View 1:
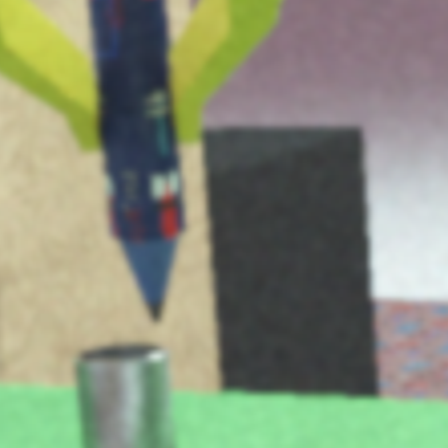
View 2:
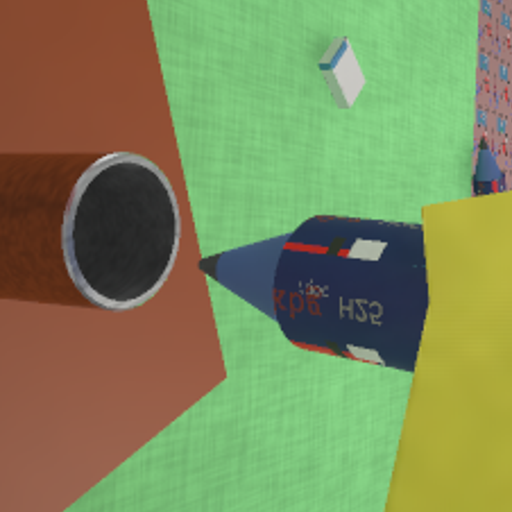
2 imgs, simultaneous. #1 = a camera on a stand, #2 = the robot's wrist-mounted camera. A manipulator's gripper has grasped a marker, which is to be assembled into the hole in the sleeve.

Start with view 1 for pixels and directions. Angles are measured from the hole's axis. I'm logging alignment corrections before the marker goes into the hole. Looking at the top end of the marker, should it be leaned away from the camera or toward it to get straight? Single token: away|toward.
away

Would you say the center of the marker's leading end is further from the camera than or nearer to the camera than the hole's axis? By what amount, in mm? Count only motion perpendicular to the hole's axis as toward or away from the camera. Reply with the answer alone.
further, 7 mm

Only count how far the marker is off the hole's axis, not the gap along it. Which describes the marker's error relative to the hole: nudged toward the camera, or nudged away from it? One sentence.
It's nudged away from the camera.

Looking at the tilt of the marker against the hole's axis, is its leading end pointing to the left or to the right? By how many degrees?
0°
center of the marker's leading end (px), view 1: (156, 321)
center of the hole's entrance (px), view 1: (120, 352)
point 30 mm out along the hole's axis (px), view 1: (110, 230)
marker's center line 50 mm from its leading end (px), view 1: (138, 122)
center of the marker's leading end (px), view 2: (202, 264)
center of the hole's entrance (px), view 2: (127, 231)
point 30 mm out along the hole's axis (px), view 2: (297, 239)
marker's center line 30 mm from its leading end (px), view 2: (358, 288)
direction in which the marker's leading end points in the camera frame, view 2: [-0.82, -0.06, 0.56]
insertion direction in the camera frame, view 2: [-0.88, -0.01, 0.47]
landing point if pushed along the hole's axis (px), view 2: (175, 262)
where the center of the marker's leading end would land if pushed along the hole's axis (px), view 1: (158, 344)

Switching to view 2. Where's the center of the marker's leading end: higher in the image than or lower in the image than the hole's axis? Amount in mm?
lower, 4 mm
